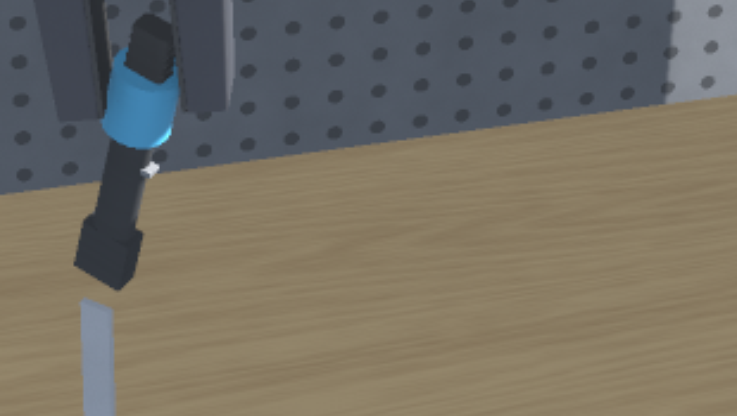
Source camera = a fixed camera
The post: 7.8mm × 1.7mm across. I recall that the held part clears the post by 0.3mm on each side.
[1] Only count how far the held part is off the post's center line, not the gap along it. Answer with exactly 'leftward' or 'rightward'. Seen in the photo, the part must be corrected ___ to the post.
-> leftward
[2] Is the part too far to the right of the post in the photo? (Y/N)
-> Y
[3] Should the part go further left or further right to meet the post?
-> left
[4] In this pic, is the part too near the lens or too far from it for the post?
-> Too far
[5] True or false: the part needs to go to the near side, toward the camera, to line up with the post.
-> True
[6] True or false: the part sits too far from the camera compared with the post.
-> True
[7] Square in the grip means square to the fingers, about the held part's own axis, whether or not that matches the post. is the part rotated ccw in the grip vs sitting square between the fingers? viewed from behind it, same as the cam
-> no
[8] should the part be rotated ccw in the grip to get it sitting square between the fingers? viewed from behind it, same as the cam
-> yes
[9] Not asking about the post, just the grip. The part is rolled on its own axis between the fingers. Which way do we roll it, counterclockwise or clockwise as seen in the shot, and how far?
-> Counterclockwise, 31°
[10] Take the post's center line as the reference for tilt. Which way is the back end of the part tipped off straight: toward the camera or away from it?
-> The back end is tipped toward the camera.
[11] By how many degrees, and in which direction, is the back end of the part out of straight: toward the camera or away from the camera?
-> 7°, toward the camera
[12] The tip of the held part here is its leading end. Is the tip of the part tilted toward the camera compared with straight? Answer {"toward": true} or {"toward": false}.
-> {"toward": false}
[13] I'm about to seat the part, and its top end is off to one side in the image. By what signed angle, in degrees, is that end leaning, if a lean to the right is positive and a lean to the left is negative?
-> 10°
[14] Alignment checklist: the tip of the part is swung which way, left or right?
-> left
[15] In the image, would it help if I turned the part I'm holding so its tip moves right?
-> Yes
